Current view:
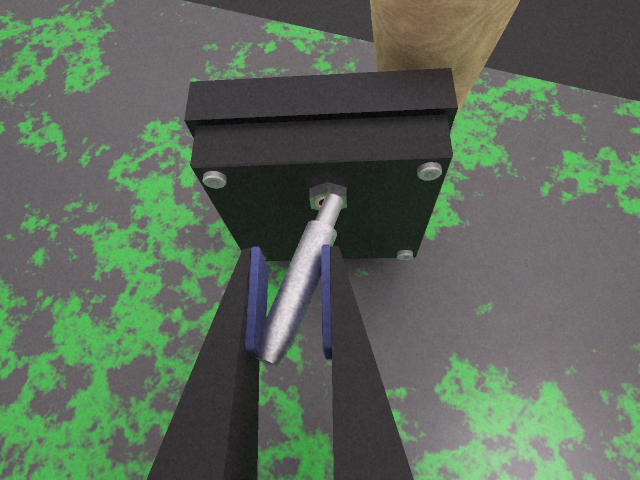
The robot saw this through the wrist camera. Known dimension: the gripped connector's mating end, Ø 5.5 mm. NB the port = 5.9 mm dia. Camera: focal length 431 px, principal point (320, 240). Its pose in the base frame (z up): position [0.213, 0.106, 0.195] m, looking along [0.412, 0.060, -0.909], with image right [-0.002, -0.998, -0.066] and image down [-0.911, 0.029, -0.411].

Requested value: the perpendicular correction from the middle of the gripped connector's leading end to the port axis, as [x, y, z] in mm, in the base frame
[0.0, 2.3, -7.3]
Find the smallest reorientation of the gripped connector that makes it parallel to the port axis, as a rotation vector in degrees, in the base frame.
[0, -3, 20]
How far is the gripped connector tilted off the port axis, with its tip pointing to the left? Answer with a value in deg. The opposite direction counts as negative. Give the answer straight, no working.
-20.4
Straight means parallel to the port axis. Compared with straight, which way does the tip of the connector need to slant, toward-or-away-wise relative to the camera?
Toward the camera
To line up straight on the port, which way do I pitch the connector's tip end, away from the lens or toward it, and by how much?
Toward the lens, 2.3°
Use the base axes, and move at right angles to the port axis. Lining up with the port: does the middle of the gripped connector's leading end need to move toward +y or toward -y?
+y
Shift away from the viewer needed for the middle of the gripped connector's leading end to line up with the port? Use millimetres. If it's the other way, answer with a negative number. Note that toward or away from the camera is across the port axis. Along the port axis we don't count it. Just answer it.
7.3
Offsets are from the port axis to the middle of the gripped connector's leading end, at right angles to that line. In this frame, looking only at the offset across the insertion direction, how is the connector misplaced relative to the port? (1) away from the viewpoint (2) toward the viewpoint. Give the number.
2
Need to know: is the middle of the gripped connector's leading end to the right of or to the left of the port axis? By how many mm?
Right, 2.1 mm
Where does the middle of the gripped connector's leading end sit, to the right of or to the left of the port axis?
Right
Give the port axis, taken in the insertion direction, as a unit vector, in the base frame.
[1.00, 0.00, 0.00]
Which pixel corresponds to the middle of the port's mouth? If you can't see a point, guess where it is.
(328, 202)
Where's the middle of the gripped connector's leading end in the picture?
(335, 197)
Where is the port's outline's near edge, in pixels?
(328, 198)
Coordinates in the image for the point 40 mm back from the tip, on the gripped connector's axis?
(281, 326)
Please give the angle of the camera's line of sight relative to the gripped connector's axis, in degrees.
59.8°
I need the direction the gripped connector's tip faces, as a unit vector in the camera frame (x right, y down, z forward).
[0.35, -0.84, 0.41]
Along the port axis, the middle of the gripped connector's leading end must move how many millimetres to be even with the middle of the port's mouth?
2.4 mm
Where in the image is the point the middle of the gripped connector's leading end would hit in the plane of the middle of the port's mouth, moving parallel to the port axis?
(335, 190)
